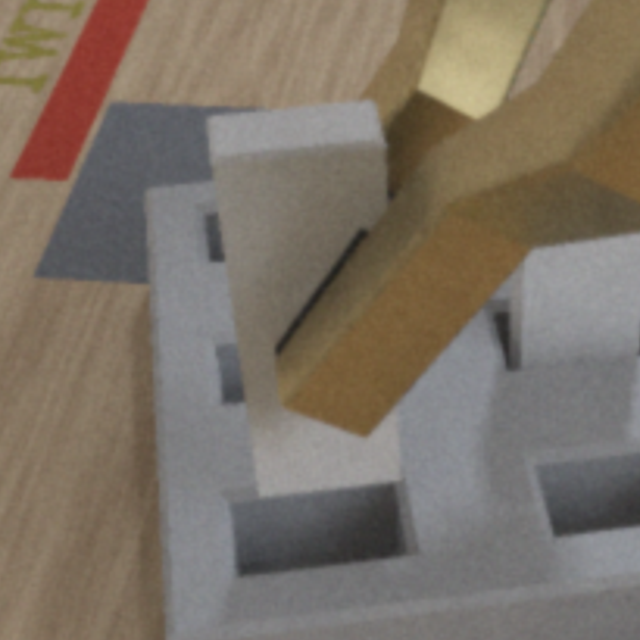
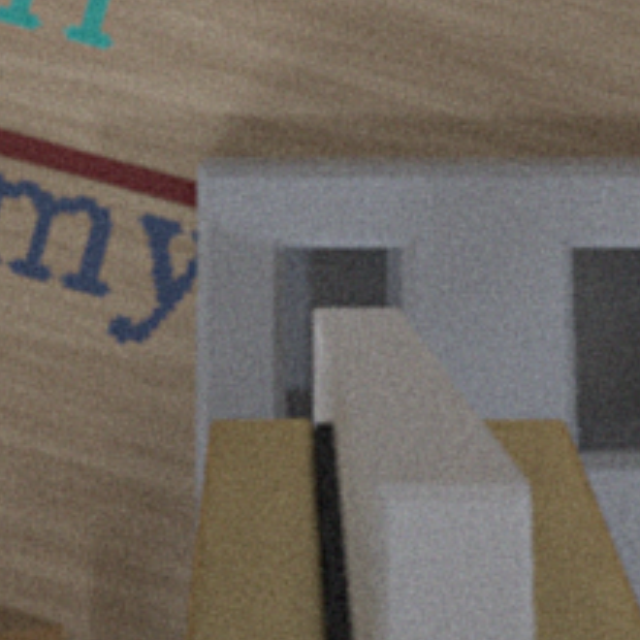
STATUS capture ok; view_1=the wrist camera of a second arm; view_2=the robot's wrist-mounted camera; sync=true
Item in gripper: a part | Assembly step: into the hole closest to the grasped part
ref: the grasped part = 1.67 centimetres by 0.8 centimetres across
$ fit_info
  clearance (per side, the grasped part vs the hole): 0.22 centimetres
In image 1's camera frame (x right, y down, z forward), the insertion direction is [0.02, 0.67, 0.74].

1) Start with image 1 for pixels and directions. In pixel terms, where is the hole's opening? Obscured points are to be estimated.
(316, 522)
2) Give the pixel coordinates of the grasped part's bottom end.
(327, 468)
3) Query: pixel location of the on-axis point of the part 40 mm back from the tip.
(300, 190)
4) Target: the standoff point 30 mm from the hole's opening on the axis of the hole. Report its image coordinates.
(296, 337)
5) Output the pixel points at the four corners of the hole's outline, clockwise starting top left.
(227, 496), (394, 475), (408, 548), (234, 570)
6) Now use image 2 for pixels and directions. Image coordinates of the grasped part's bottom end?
(356, 396)
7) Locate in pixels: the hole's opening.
(345, 352)
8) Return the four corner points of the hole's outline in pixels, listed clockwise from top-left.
(285, 249), (403, 249), (406, 457), (286, 457)
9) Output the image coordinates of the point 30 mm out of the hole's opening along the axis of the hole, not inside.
(384, 446)
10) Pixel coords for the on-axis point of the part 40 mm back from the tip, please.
(430, 593)
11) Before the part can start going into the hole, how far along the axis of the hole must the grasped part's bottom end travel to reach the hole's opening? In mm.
9.1 mm
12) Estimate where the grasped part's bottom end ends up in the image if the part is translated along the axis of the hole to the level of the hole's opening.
(346, 371)
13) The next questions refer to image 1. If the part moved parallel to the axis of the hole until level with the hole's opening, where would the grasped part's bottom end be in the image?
(332, 519)
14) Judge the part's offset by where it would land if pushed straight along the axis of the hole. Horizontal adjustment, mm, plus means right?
-2.0 mm
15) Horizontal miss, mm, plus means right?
2.0 mm
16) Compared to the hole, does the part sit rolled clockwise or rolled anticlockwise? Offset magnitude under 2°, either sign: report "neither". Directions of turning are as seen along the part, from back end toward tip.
neither
